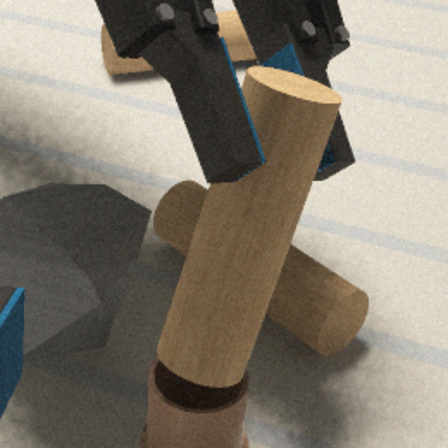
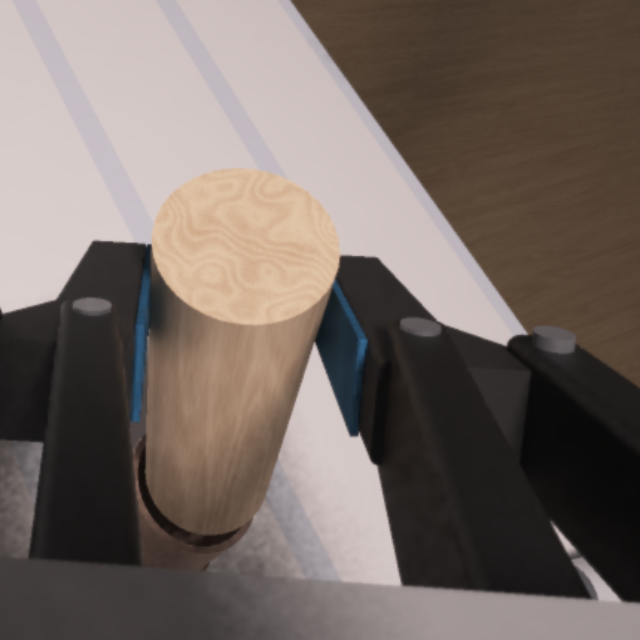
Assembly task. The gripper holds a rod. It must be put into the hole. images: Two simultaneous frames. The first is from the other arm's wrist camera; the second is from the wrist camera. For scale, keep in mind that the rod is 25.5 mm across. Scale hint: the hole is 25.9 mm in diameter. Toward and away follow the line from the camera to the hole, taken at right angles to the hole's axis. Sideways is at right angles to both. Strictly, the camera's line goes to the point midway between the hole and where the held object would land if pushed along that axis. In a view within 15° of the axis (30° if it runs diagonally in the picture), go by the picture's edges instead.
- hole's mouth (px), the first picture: (198, 376)
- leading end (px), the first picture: (200, 361)
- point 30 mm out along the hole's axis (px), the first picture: (204, 296)
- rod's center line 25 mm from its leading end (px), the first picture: (226, 284)
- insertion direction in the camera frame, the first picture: [-0.02, 0.83, 0.56]
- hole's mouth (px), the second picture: (195, 482)
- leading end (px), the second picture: (207, 471)
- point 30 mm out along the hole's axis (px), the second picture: (256, 426)
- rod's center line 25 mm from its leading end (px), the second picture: (215, 421)
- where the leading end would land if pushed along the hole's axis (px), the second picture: (195, 481)
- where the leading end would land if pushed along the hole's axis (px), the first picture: (198, 376)
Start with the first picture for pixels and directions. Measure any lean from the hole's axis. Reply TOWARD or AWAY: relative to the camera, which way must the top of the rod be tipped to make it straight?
TOWARD
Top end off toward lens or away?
away
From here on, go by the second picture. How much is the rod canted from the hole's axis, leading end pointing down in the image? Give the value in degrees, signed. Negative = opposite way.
12.8
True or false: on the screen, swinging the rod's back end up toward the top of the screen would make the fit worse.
True
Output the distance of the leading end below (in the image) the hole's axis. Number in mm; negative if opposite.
-0.1
